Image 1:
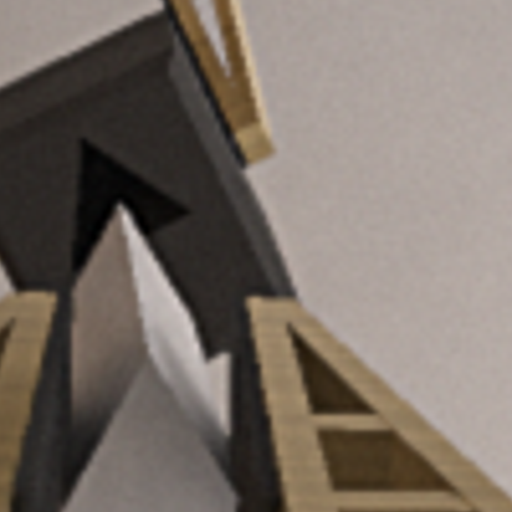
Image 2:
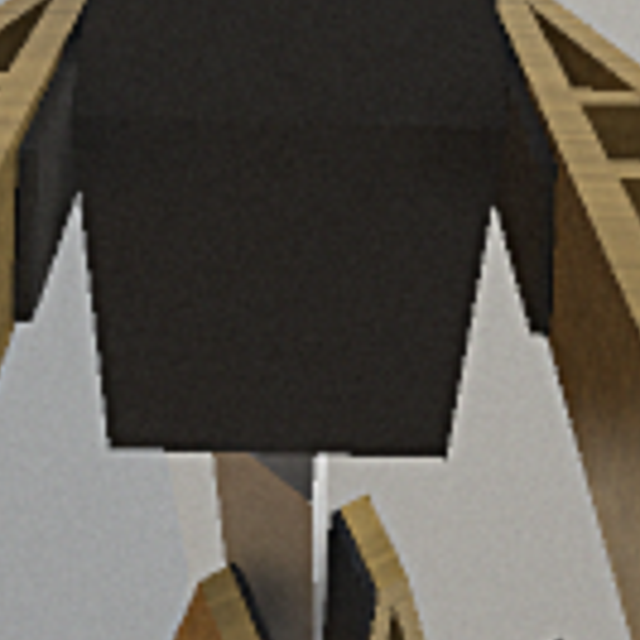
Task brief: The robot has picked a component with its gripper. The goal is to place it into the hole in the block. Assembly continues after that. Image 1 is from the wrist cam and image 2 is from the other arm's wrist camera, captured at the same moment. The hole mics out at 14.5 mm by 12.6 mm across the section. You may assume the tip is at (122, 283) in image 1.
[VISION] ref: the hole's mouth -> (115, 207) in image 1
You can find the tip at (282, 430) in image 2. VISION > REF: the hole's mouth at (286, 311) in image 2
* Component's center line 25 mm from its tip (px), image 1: (133, 356)
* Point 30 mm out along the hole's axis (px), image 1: (113, 274)
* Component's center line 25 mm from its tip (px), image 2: (287, 533)
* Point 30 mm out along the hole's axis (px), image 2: (280, 459)
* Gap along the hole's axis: 27 mm
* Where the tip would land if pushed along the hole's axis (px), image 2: (287, 292)
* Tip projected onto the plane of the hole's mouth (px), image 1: (122, 221)
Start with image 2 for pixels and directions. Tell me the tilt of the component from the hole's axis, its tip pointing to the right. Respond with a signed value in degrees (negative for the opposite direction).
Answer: -2.3
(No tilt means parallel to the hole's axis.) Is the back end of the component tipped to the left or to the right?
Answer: right
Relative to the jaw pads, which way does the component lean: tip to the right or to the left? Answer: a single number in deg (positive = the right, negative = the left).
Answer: -3.4
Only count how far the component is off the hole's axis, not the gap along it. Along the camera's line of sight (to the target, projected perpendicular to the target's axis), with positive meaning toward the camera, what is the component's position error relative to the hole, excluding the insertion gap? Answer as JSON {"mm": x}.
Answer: {"mm": -2}
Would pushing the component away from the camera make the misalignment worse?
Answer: Yes
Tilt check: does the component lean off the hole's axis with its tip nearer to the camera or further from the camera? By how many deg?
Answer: 0.0°
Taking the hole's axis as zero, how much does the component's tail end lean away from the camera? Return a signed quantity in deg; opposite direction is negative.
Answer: 0.0
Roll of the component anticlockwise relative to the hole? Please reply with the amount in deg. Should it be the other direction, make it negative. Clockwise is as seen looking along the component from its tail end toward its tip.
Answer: -24.5
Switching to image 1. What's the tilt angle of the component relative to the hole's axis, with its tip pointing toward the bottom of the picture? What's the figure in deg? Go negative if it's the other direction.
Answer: 1.0
